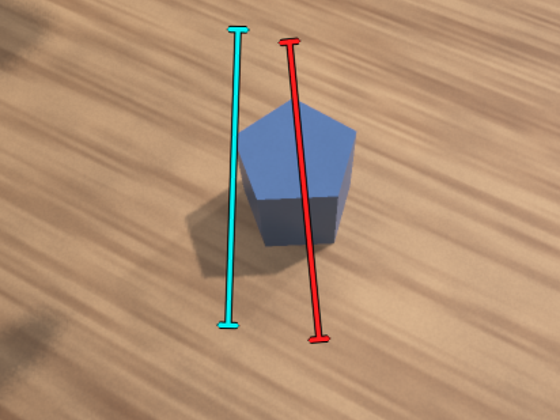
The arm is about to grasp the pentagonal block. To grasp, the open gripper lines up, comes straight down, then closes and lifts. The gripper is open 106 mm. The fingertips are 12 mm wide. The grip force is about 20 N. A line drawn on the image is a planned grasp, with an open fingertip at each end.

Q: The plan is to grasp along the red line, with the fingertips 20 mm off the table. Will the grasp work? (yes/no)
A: yes
